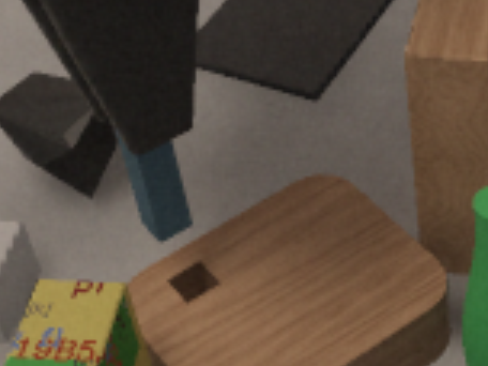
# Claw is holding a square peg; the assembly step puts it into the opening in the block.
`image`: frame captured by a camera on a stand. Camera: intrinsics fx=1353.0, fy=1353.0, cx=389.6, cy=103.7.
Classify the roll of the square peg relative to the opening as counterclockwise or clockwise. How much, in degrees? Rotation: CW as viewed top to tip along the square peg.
Unclear from this view: probably between 13 deg clockwise and 16 deg counterclockwise. I'd look again from closer, or from another side.
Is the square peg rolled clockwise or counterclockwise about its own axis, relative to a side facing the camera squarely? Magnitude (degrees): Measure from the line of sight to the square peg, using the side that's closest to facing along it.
Can't tell exactly from this view: probably between 1 deg clockwise and 28 deg counterclockwise. A closer look or another angle would help.
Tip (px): (167, 224)
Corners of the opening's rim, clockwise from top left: (166, 280), (200, 260), (220, 283), (187, 303)
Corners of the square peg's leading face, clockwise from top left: (142, 223), (174, 205), (193, 225), (160, 243)
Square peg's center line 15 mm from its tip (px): (156, 181)
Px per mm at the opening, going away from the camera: 2.7
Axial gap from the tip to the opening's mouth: 2.5 cm
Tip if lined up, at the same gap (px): (177, 218)
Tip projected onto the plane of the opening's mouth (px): (184, 287)
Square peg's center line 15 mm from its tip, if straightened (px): (156, 183)
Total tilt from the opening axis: 3 deg
